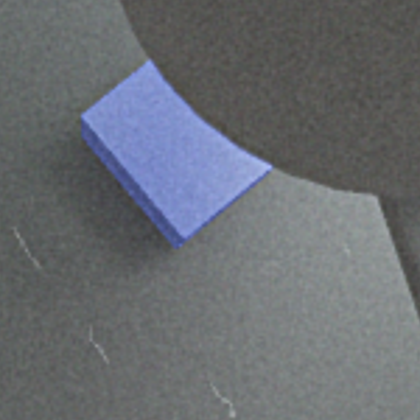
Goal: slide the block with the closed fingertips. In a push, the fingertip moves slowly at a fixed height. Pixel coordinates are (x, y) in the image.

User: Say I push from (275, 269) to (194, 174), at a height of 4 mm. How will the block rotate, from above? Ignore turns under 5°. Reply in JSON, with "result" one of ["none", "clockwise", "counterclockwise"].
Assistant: {"result": "none"}
